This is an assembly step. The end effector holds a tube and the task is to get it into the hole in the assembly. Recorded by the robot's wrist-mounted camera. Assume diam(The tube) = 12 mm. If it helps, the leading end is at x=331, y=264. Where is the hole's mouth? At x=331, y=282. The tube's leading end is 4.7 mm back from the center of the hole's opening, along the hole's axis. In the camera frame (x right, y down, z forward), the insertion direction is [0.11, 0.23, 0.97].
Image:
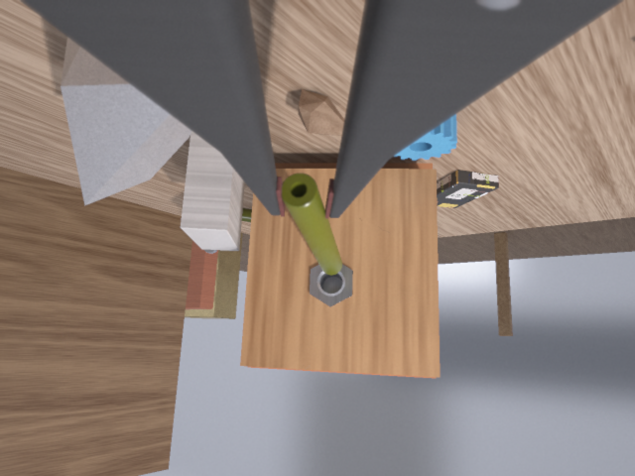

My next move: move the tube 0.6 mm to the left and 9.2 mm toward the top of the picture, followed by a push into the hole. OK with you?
No. That move goes the wrong way. Tilt the tube's tail end 2° to the right and 3° toward the bottom of the picture, pivoting on its leading end. Move the tube 0.6 mm to the left and 9.2 mm toward the bottom of the picture. Then guide it straight in.
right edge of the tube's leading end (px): x=342, y=263
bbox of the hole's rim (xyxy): [319, 270, 342, 293]
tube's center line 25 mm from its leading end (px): x=326, y=253
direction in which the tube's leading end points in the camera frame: [0.15, 0.28, 0.95]
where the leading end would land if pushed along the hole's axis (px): x=332, y=265
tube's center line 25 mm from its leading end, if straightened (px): x=328, y=256
